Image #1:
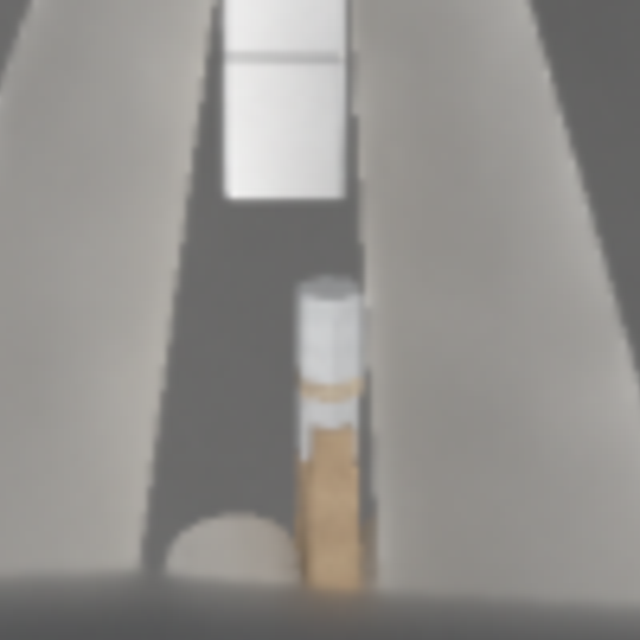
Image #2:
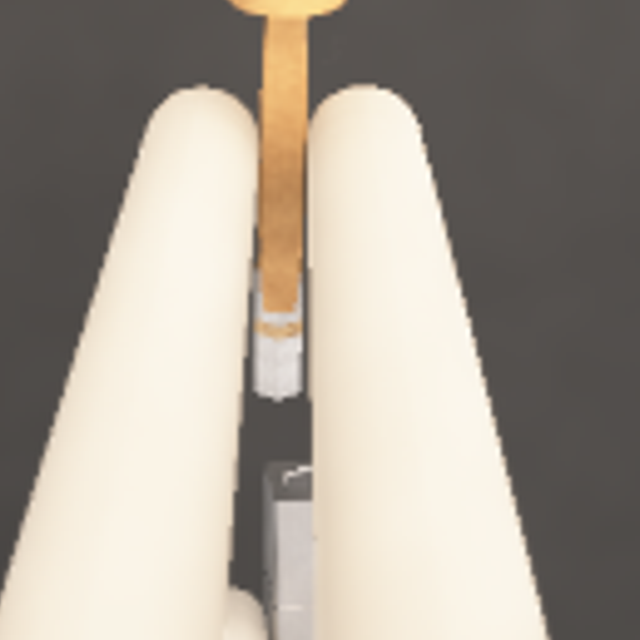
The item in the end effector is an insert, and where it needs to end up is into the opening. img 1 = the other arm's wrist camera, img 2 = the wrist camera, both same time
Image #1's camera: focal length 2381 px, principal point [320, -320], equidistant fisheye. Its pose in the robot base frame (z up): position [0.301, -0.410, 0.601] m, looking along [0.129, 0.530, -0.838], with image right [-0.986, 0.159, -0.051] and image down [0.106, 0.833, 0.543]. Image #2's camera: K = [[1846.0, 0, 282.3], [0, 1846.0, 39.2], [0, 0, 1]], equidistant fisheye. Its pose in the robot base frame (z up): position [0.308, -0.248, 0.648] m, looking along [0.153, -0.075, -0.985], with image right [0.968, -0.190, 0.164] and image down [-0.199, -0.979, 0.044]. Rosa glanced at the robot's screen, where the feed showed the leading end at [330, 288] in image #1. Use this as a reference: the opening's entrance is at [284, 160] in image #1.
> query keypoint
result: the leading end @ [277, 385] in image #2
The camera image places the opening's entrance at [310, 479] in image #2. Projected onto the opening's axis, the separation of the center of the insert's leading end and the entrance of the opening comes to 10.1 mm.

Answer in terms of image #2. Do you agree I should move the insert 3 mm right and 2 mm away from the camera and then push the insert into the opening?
No. Tilt the insert's rear end 13 deg away from the camera, pivoting on its leading end. Twist it 7 deg counterclockwise, as seen from its rear end. Then make that move, and slide it straight in.
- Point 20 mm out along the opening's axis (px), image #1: [284, 385]
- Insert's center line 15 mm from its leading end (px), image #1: [328, 476]
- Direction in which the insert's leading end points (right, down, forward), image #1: [0.01, -0.98, -0.19]
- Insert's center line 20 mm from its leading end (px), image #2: [281, 190]
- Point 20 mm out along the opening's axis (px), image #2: [310, 275]
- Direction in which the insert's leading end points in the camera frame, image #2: [-0.02, 0.91, 0.42]
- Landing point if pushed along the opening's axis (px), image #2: [278, 487]
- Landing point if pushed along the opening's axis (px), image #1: [331, 170]
